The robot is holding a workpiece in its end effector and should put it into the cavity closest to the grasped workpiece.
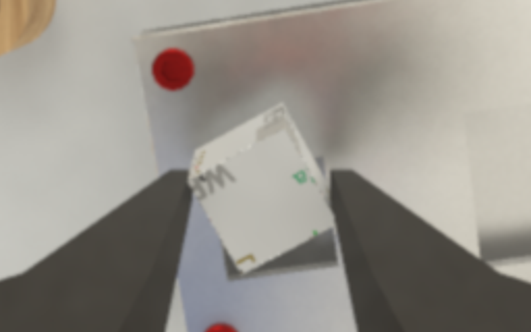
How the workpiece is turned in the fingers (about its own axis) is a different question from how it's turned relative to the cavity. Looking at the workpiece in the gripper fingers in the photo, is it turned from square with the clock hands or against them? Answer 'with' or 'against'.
against

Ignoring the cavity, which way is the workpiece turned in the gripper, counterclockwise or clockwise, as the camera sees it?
It's turned counterclockwise in the gripper.

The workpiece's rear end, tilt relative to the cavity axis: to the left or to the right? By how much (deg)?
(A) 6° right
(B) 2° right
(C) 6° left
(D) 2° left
B

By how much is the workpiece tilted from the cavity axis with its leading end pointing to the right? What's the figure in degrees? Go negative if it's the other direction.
-2

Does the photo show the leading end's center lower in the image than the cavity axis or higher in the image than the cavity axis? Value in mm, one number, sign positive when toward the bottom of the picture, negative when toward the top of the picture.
-8.1

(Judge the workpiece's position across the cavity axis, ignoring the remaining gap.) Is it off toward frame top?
Yes

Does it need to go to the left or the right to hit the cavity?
right

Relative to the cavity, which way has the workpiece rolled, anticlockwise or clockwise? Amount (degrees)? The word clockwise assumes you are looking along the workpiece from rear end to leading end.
Anticlockwise, 20°
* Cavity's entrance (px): (274, 220)
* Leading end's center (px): (262, 168)
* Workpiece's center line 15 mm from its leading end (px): (263, 192)
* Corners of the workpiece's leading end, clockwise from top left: (195, 150), (282, 102), (329, 187), (243, 233)
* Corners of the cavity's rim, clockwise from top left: (208, 172), (323, 156), (339, 266), (227, 281)
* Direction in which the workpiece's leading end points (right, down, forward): [0.00, -0.24, 0.97]
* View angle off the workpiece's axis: 12°
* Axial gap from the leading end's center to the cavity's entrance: 0.5 mm
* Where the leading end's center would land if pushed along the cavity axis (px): (263, 168)
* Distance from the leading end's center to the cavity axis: 8.3 mm
